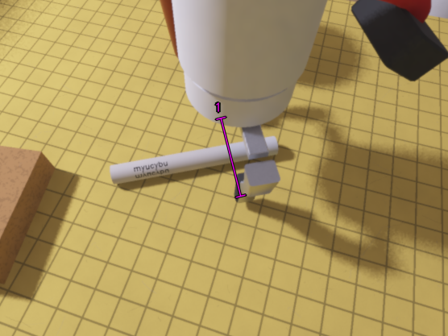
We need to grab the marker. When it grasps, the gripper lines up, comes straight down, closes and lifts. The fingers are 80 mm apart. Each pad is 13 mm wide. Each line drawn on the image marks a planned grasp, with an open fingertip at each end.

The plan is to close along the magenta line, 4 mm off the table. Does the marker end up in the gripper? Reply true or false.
true
